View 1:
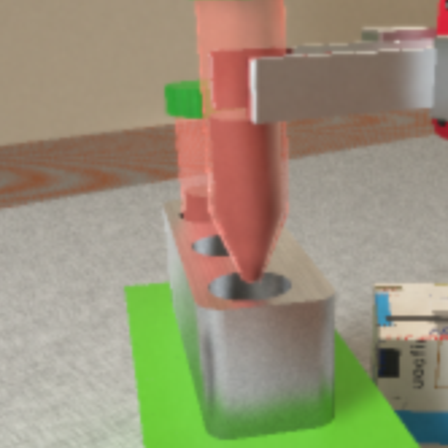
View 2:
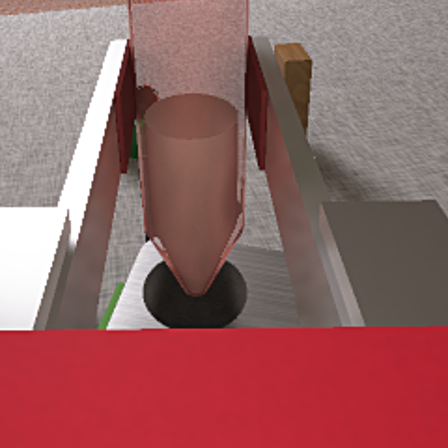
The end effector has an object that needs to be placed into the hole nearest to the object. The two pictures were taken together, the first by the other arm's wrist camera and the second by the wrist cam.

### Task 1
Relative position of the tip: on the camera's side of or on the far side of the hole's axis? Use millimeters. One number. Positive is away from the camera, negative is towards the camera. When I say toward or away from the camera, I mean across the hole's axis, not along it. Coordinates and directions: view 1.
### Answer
1

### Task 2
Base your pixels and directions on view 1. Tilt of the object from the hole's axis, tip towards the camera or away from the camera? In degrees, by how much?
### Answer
0.0°
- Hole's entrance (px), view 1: (249, 285)
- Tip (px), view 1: (252, 279)
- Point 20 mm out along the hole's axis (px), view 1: (247, 230)
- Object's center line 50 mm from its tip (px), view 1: (245, 133)
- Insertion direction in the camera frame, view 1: [0.01, 0.88, 0.47]
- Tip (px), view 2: (195, 287)
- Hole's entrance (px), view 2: (194, 289)
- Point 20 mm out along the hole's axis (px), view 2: (193, 234)
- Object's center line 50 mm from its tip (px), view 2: (191, 135)
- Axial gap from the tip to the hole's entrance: 2 mm
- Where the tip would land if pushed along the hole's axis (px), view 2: (195, 292)
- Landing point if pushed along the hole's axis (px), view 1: (252, 284)

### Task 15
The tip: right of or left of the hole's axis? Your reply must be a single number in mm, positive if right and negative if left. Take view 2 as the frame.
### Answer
0

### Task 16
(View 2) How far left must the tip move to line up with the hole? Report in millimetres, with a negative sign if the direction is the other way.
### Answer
0
